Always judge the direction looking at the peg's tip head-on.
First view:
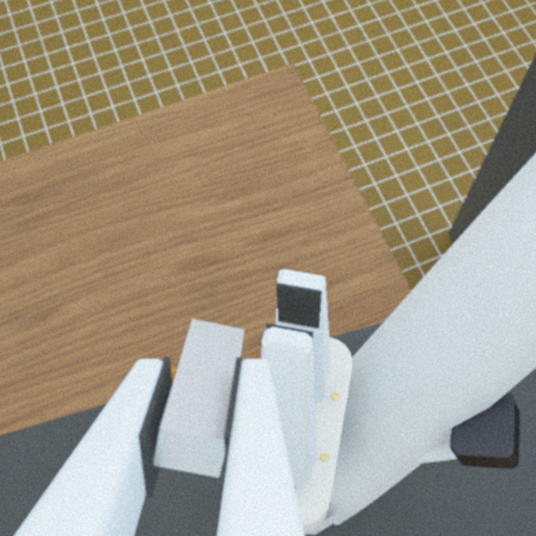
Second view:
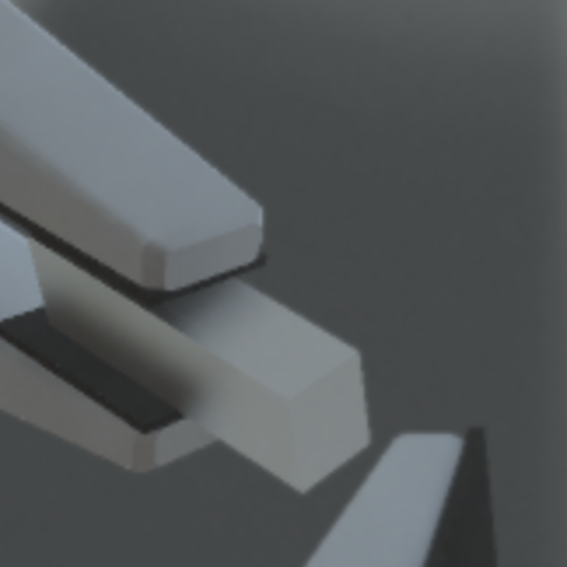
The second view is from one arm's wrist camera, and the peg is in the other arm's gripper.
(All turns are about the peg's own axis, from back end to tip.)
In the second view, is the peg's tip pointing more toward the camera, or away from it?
Toward
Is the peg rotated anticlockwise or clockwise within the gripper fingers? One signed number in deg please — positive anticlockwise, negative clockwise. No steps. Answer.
+13
